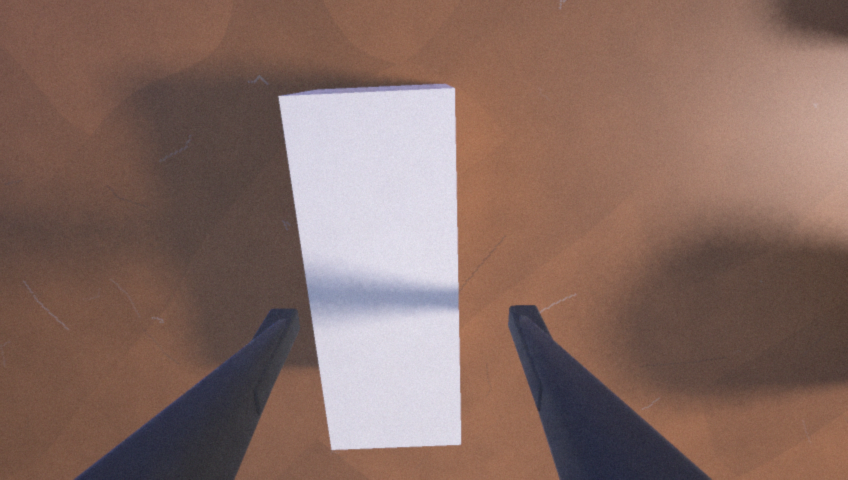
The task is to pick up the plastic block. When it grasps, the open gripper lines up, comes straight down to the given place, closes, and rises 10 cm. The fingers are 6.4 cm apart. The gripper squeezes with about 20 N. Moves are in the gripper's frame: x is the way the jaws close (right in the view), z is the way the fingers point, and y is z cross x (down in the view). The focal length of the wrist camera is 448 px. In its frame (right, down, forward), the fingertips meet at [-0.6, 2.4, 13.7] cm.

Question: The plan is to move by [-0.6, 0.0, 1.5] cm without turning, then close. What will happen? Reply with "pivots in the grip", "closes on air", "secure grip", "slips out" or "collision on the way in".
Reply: secure grip
